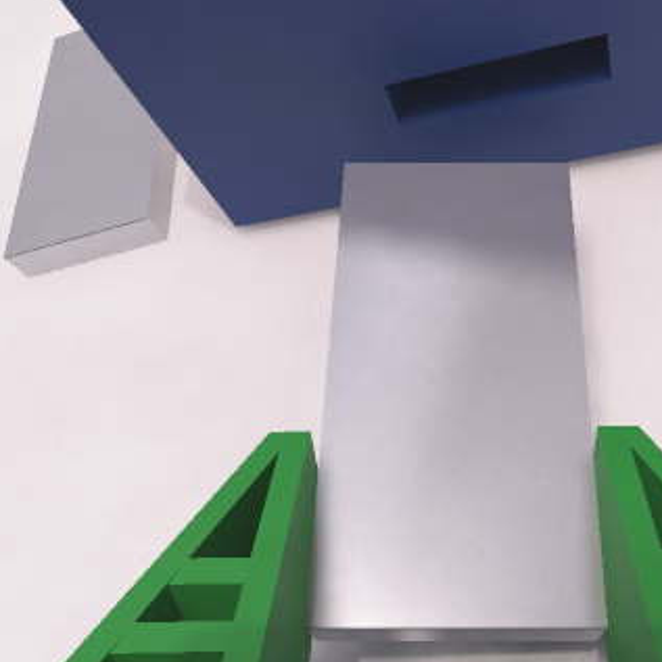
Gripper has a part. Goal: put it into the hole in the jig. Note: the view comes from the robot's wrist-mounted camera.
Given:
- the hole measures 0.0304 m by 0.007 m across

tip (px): (456, 178)
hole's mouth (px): (497, 82)
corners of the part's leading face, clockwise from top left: (344, 162), (568, 161), (562, 195), (350, 195)
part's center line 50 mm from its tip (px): (456, 531)
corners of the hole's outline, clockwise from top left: (383, 85), (607, 33), (611, 79), (400, 125)
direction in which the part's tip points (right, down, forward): [0.00, -0.90, 0.43]
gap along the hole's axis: 13.2 mm
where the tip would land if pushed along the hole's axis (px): (456, 109)
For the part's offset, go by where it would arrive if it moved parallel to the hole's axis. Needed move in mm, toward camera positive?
4.2 mm
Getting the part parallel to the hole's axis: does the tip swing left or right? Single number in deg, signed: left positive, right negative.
0
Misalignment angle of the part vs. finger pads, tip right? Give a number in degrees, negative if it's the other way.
1
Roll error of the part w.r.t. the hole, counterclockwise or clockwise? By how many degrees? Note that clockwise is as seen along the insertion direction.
clockwise, 15 degrees
